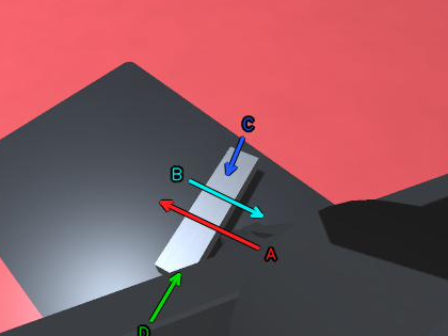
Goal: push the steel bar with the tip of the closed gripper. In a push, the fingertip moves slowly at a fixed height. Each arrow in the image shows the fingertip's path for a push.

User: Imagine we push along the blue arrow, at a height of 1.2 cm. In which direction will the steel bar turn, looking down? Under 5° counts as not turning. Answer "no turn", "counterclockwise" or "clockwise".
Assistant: no turn
